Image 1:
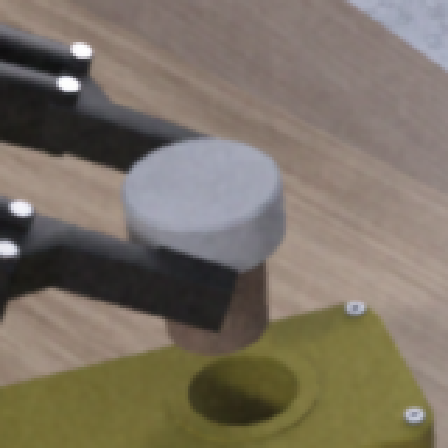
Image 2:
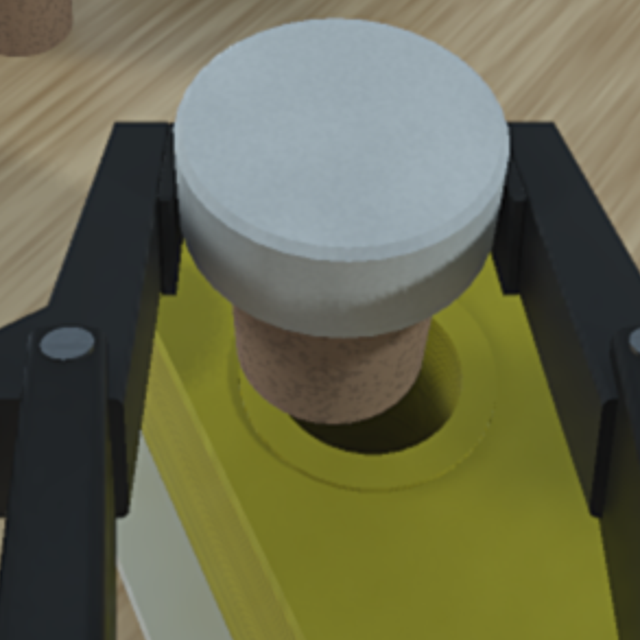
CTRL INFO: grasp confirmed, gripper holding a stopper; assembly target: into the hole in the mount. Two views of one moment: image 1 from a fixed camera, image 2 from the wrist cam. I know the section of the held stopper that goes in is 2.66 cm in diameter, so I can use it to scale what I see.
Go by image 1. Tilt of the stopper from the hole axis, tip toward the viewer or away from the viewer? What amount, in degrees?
0 deg
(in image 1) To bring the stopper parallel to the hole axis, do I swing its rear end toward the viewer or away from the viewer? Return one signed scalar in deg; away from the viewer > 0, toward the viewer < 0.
0
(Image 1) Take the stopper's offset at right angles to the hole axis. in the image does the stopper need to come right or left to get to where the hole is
right
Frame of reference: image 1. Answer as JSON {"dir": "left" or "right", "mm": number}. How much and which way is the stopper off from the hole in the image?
{"dir": "left", "mm": 4.3}
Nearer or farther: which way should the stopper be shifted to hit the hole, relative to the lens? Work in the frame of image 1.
Nearer
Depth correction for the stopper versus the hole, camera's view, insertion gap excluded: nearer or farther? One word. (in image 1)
nearer
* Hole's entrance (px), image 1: (242, 389)
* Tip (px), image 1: (217, 323)
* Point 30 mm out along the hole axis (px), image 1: (232, 291)
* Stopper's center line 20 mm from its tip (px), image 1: (209, 256)
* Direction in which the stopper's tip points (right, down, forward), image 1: [0.05, 0.73, 0.68]
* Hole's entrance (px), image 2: (367, 369)
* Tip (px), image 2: (329, 340)
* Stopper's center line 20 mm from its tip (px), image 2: (334, 244)
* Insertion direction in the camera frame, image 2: [0.00, 0.74, 0.67]
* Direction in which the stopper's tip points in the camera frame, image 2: [0.00, 0.74, 0.67]
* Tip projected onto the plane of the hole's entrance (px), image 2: (326, 404)
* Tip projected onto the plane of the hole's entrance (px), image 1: (223, 372)
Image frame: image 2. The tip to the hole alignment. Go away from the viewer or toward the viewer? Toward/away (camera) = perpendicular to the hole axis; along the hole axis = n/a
Away
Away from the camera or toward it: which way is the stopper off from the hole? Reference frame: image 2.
toward
